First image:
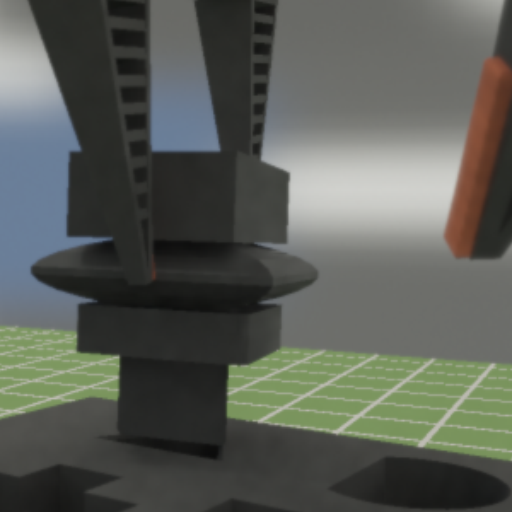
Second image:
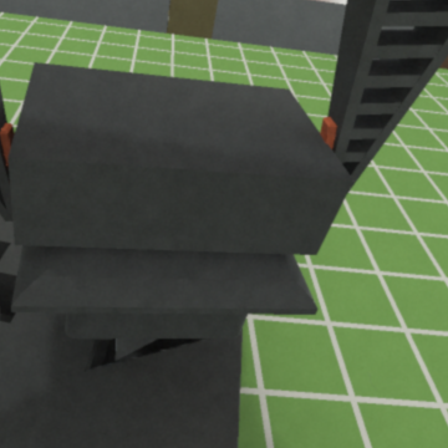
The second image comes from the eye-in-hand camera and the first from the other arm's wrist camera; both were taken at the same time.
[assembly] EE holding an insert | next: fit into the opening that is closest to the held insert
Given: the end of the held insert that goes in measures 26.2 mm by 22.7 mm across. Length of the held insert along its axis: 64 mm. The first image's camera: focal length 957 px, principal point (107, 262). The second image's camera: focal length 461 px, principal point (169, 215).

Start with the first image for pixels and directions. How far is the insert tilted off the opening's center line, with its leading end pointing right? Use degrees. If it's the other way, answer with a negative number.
-1
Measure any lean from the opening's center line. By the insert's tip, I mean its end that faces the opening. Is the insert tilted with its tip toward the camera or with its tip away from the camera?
It's tilted 2° with its tip toward the camera.
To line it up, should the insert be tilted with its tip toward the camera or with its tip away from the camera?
Tilt it 2° with its tip away from the camera.
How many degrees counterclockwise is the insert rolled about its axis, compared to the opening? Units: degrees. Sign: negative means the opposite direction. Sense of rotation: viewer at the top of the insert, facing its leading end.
+16
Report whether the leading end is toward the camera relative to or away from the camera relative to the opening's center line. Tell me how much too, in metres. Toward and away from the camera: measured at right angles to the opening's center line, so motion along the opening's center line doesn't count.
Away, 0.0003 m
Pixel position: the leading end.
(179, 434)
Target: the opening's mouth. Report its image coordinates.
(178, 440)
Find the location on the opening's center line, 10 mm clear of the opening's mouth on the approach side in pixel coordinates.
(179, 398)
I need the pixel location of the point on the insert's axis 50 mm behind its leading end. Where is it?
(187, 223)
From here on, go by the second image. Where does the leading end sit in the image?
(140, 321)
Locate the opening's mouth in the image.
(138, 324)
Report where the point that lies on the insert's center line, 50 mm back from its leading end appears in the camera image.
(167, 176)
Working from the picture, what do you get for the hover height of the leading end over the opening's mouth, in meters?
0.0014 m
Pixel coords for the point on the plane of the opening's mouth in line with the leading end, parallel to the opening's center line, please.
(139, 324)
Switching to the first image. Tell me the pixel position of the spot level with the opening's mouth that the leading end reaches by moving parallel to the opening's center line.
(179, 439)
